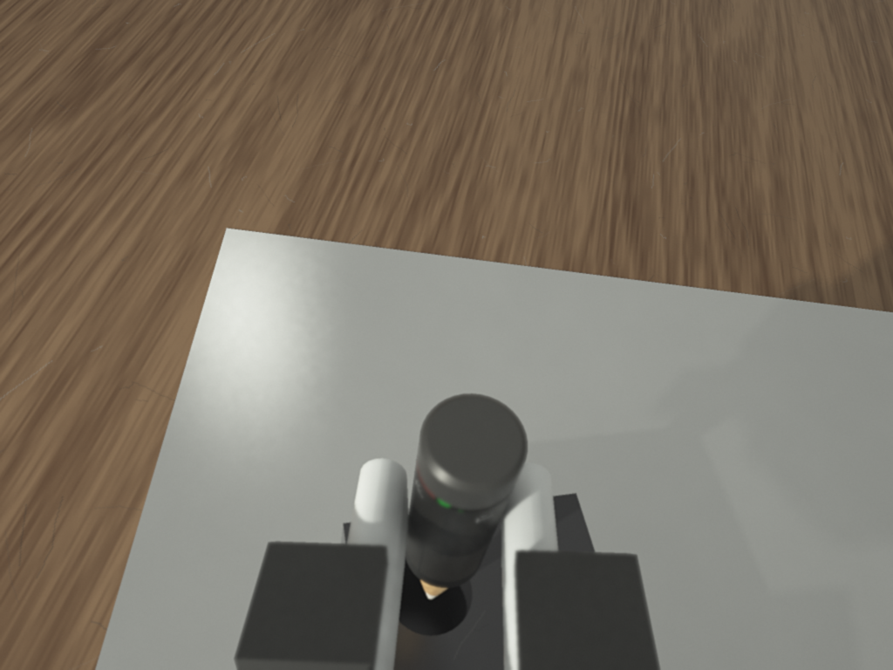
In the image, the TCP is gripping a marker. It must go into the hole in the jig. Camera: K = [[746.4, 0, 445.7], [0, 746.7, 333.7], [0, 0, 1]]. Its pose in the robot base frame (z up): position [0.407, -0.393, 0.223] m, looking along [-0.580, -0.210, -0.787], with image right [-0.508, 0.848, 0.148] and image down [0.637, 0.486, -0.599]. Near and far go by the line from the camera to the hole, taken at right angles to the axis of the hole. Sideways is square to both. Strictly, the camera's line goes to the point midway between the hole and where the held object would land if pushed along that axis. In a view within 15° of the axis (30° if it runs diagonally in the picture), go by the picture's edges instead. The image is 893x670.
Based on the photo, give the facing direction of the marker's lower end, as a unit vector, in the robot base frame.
[-0.08, 0.02, -1.00]
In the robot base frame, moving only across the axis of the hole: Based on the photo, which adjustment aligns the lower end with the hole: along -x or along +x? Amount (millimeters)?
1.4 mm -x
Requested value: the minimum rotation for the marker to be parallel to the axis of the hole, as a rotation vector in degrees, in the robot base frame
[-1, -4, 0]
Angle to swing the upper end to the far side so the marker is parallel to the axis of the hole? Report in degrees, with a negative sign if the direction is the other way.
4.2
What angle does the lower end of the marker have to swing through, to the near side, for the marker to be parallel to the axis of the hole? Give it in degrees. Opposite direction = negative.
4.2
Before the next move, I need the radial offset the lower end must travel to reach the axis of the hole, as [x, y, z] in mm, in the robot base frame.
[-1.4, -0.8, 0.0]
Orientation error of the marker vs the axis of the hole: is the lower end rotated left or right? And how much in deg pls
1.9° right
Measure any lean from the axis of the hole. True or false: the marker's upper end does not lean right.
true
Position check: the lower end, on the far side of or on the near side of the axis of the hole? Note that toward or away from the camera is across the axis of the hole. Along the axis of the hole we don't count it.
Near side
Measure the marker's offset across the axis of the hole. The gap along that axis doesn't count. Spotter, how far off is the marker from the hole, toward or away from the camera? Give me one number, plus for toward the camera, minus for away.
+1.5 mm
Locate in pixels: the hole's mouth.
(430, 591)
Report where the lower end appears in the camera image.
(430, 595)
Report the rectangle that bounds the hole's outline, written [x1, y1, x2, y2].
[387, 549, 472, 635]
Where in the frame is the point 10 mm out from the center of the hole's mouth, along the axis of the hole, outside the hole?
(435, 577)
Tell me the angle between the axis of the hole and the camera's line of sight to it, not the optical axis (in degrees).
19.6
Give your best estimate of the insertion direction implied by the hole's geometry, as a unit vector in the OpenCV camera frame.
[-0.15, 0.60, 0.79]
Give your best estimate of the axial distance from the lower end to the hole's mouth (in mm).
1.6
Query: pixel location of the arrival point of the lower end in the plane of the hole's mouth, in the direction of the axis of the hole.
(430, 597)
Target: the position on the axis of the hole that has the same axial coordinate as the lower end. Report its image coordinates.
(430, 589)
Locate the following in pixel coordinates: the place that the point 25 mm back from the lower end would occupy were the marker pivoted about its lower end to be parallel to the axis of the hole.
(445, 559)
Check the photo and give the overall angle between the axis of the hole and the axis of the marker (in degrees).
4.6
